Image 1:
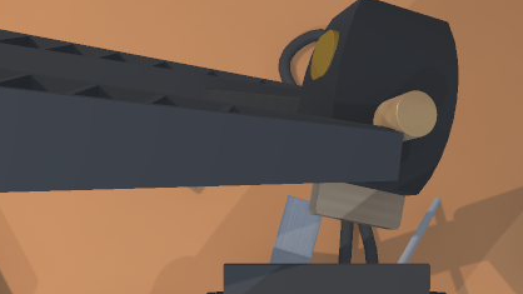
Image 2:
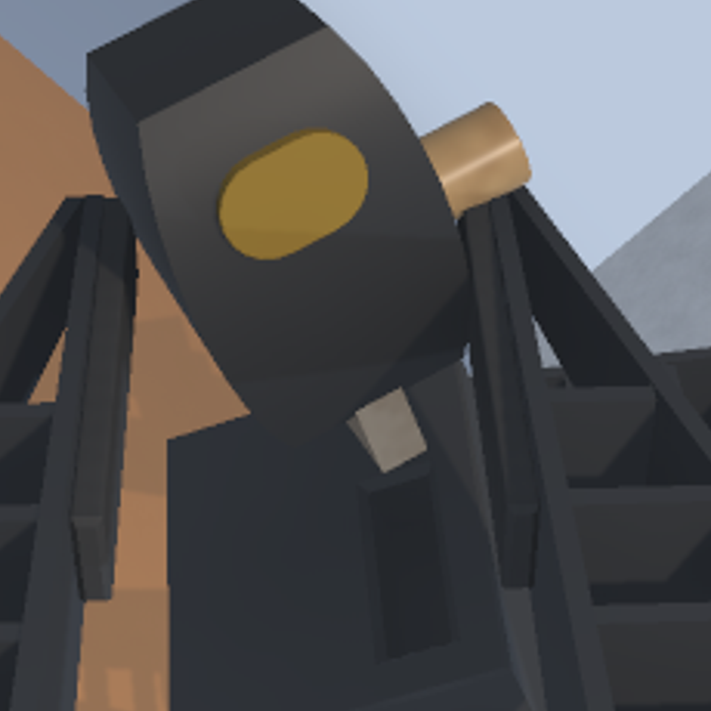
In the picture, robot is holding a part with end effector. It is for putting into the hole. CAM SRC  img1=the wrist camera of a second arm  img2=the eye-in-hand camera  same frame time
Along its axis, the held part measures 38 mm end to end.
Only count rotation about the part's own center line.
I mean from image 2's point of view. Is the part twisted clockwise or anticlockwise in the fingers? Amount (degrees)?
anticlockwise, 19°
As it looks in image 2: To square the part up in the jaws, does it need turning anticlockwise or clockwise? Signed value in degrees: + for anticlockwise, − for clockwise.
-19
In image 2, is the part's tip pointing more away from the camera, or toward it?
away
